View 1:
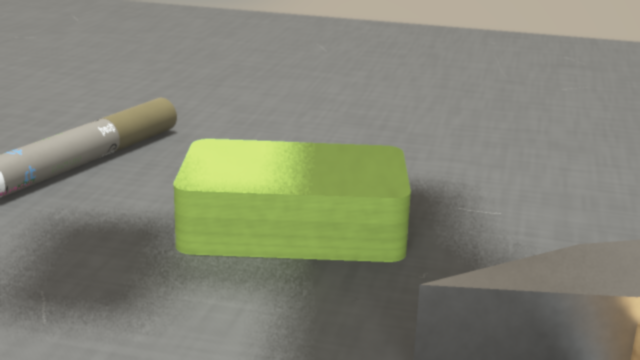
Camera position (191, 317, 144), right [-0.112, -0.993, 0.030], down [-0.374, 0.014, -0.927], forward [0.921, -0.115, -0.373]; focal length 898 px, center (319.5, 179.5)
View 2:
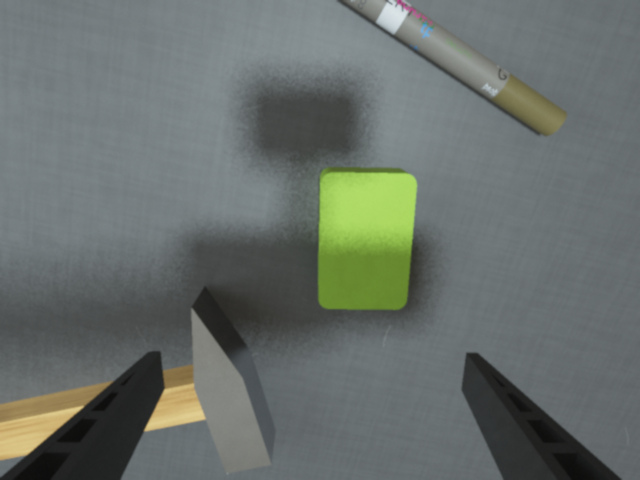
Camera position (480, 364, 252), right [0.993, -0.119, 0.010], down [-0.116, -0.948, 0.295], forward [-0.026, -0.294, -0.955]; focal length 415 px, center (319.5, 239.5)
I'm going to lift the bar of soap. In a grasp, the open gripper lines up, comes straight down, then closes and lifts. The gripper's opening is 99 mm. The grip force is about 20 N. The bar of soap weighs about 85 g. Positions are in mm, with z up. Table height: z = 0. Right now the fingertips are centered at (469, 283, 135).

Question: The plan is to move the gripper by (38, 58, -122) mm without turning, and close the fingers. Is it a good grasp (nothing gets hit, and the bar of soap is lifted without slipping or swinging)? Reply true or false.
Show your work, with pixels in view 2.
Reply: Open fingertips: (280, 146) and (455, 148)
Their height above the table: 12 mm
Way in: clear.
Between the pads: nothing. They close 5 mm to the side of it.
Answer: false
